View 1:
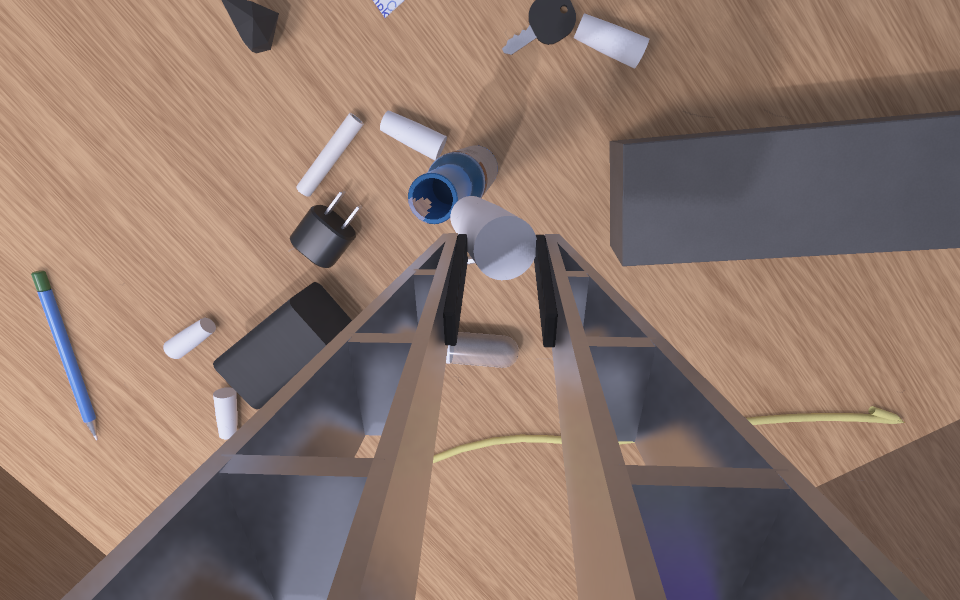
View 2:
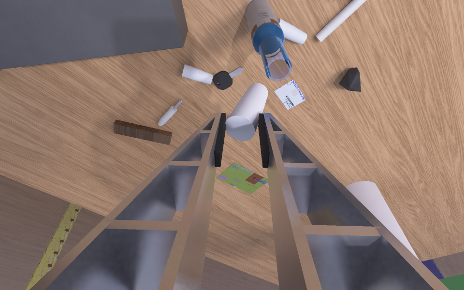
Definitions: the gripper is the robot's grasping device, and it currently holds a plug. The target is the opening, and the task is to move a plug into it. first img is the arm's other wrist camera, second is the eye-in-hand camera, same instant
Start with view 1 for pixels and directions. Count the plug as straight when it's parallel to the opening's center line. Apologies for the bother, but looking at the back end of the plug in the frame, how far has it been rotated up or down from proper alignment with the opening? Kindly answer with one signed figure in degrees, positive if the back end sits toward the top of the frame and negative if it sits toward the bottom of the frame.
-2°
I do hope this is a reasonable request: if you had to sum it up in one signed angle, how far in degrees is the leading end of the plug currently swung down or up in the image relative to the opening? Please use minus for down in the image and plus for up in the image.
+2°
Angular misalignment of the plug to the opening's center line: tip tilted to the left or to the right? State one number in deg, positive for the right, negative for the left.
-20
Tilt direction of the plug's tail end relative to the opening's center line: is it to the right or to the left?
Right
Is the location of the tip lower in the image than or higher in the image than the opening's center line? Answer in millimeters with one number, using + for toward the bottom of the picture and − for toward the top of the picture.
0.8
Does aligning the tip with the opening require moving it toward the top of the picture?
Yes
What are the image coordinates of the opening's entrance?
(432, 199)
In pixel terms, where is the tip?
(470, 216)
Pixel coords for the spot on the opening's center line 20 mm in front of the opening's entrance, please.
(419, 208)
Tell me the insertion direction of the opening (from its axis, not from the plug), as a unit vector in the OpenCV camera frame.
[0.11, -0.33, 0.94]
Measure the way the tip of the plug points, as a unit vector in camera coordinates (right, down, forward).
[-0.24, -0.35, 0.90]
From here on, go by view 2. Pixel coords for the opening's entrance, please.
(278, 69)
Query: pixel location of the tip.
(257, 92)
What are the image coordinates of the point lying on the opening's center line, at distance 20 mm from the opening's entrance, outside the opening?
(284, 85)
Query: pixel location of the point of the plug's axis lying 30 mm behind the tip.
(242, 122)
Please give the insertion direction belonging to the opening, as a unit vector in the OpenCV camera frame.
[-0.03, -0.70, 0.72]
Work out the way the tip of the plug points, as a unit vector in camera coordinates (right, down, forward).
[0.32, -0.64, 0.70]
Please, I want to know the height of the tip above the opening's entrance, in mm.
28.3 mm
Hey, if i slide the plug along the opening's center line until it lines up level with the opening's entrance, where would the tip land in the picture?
(253, 69)
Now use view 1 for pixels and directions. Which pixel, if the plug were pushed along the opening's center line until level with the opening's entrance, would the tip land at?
(481, 202)
